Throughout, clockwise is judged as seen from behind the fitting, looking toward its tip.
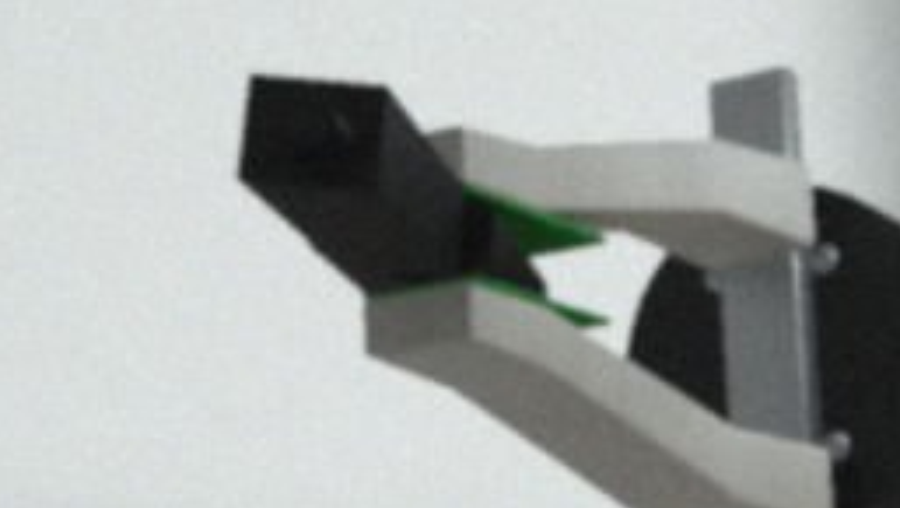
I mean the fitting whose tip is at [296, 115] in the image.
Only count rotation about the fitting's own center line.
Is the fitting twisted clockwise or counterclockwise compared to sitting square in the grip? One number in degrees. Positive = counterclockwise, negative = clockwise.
+9.1

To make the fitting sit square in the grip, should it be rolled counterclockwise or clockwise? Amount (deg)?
Clockwise, 9.1°
